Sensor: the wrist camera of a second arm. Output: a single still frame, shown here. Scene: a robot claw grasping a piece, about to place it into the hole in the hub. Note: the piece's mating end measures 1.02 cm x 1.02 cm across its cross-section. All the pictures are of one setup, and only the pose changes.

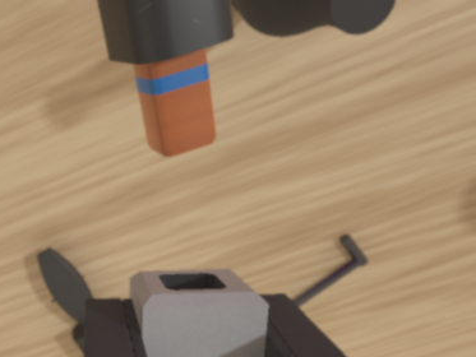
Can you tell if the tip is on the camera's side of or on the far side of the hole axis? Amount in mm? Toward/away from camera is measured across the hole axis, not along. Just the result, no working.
10 mm to the far side
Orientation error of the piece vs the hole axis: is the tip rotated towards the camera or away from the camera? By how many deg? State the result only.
13° away
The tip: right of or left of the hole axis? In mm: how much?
3 mm left
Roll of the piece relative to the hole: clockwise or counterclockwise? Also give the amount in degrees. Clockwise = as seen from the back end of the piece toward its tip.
10° counterclockwise

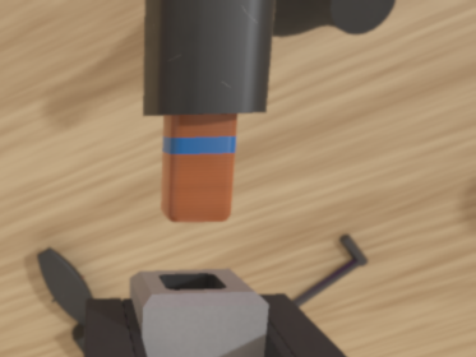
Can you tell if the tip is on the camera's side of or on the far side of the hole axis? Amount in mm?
0 mm
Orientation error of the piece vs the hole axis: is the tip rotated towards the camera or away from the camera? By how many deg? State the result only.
0°
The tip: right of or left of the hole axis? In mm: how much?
0 mm
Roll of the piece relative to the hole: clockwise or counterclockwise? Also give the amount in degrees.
0°

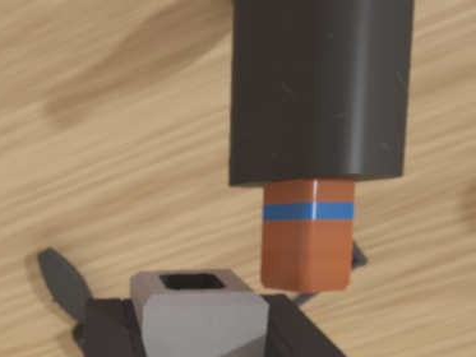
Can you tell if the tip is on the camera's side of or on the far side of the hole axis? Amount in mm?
5 mm to the camera's side
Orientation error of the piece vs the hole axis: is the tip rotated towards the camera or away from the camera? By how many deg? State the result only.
11° towards
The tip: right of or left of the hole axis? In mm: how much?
18 mm right
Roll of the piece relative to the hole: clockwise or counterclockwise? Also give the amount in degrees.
23° counterclockwise

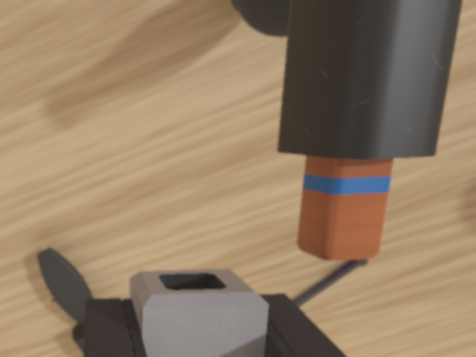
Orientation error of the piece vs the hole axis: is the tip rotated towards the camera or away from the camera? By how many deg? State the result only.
0°
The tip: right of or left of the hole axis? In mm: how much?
23 mm right
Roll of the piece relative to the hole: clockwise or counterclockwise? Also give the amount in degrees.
7° counterclockwise

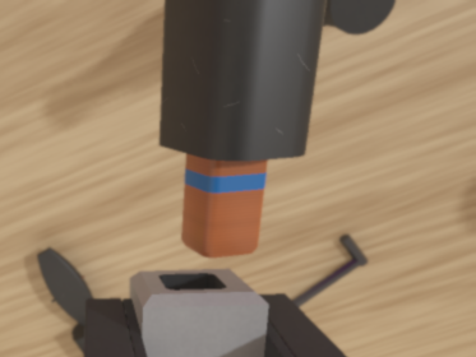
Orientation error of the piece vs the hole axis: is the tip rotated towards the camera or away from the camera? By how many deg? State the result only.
4° away
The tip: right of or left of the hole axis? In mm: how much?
4 mm right
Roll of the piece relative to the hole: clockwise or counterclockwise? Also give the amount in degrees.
15° counterclockwise

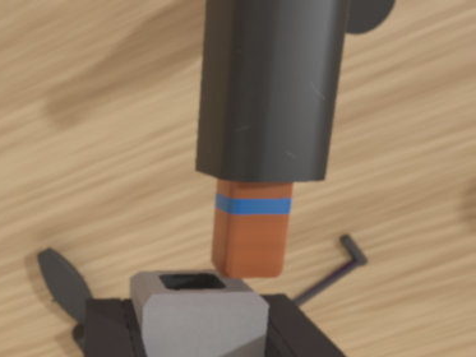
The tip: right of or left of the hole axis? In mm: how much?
9 mm right
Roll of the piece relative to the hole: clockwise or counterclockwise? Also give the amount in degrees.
1° counterclockwise

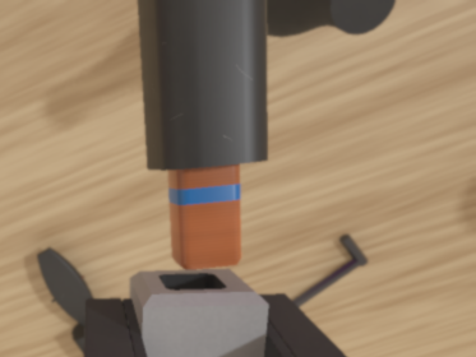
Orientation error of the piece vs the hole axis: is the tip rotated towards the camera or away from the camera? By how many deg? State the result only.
3° towards
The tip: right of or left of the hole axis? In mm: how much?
2 mm right
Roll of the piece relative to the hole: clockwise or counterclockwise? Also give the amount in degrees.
1° counterclockwise

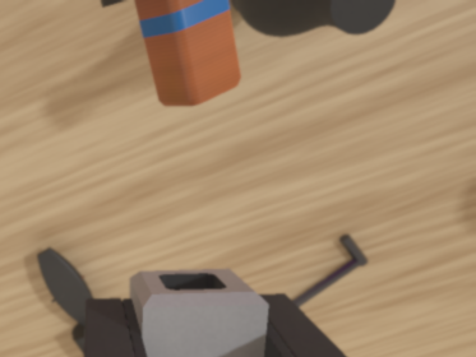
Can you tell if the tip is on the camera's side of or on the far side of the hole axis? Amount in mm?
0 mm
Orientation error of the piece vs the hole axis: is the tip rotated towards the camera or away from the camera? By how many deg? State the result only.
14° away
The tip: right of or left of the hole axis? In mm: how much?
0 mm
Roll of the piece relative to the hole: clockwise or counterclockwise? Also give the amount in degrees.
25° counterclockwise
